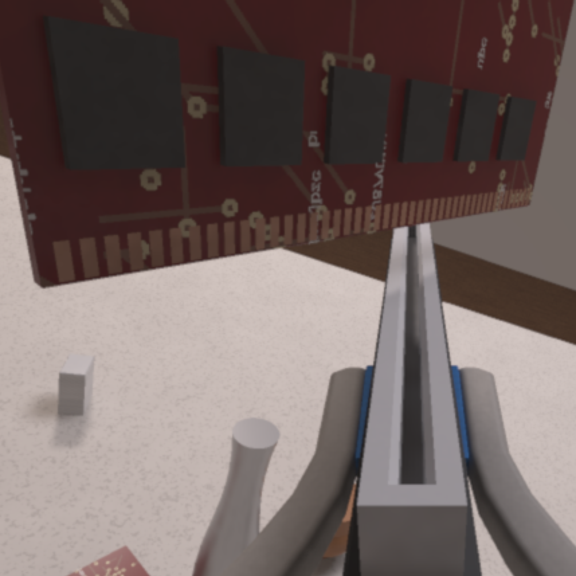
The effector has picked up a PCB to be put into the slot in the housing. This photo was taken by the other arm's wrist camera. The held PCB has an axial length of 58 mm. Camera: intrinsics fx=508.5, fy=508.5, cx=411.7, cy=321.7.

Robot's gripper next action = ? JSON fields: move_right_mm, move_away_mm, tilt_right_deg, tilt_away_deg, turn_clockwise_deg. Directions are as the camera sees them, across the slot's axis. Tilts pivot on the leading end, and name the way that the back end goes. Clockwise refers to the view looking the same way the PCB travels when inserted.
{"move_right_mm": 3.4, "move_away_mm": -1.6, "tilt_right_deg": -7, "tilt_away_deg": 0, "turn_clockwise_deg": -39}
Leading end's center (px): x=389, y=228
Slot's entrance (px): x=412, y=275
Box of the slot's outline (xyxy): [398, 214, 425, 461]
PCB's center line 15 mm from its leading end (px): x=400, y=123
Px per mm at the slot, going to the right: 6.4
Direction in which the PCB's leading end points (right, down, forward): [-0.12, 0.91, 0.40]
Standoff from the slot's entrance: 7.0 mm
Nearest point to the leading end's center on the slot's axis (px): x=412, y=230
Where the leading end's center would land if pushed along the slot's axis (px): x=390, y=272
